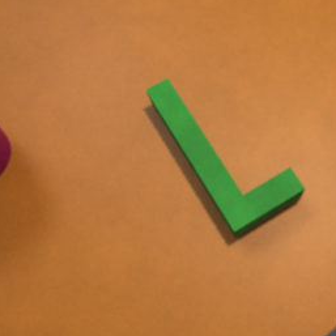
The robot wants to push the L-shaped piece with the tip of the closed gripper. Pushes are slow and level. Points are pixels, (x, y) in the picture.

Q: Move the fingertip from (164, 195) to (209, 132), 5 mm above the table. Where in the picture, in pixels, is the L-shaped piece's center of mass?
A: (217, 166)

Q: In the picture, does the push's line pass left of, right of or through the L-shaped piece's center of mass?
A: Left of it

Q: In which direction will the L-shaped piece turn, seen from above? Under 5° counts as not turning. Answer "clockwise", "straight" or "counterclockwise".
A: clockwise
